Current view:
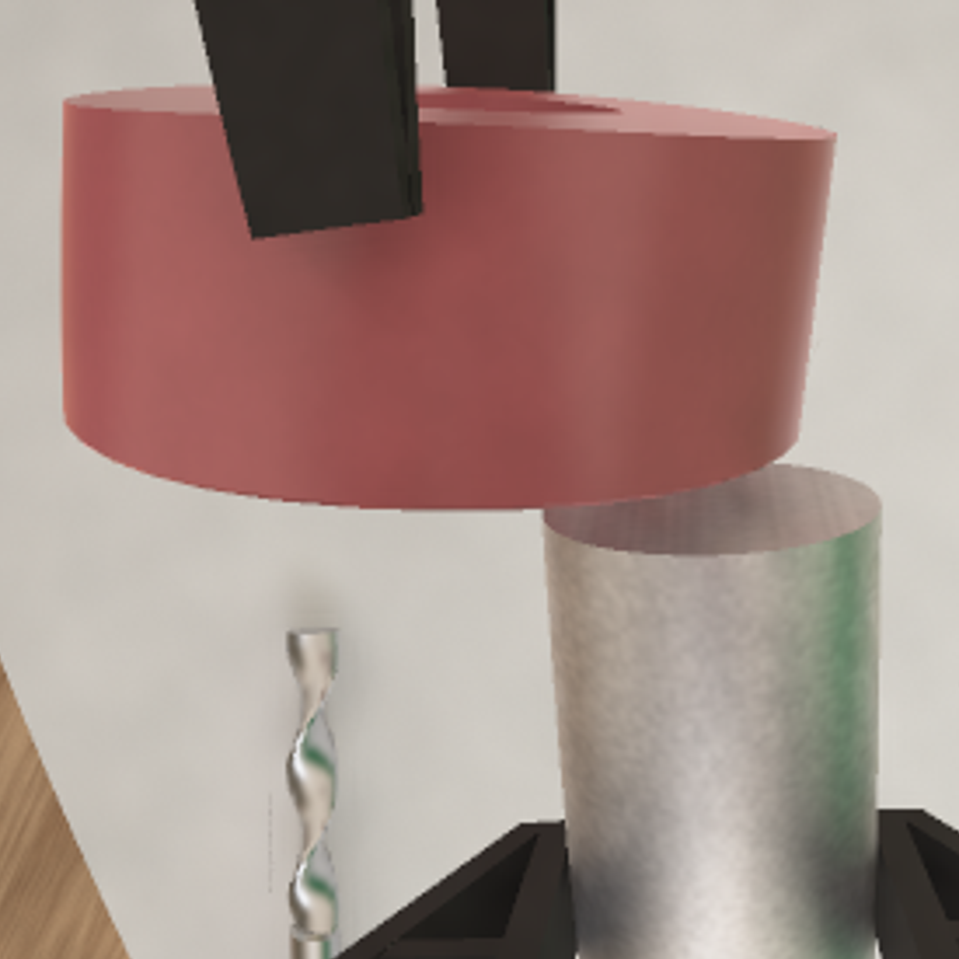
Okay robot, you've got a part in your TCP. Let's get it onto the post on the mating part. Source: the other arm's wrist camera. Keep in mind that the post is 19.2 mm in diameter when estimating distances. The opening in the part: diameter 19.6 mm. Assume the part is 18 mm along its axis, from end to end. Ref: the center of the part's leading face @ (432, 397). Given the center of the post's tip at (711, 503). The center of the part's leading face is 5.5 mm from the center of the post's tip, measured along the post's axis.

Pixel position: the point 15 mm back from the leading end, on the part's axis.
(448, 146)

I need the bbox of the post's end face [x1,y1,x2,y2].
[541, 460, 881, 555]

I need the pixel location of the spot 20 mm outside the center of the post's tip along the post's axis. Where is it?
(705, 146)

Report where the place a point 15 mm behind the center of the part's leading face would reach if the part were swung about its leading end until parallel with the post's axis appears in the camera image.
(418, 146)

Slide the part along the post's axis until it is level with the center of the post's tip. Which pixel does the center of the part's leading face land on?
(439, 487)

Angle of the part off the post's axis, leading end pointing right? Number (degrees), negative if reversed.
-7

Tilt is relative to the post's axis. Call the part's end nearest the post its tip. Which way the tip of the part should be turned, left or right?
It should be turned to the right.

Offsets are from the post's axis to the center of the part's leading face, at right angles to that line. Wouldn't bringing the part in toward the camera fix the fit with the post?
Yes

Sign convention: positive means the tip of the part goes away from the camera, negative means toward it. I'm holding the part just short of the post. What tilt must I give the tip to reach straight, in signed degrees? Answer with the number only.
-2

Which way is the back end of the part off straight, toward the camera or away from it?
Toward the camera, by 2°.

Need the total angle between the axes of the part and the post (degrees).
7°
